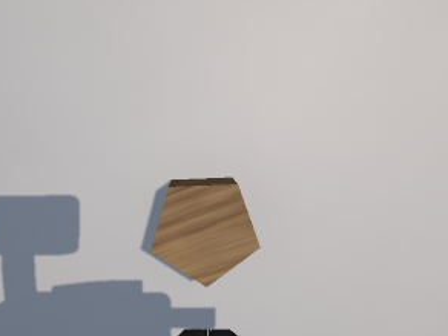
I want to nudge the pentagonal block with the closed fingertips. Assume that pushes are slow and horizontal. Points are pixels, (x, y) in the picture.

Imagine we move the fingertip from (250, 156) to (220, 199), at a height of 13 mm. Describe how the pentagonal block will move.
It slides along with almost no turn.
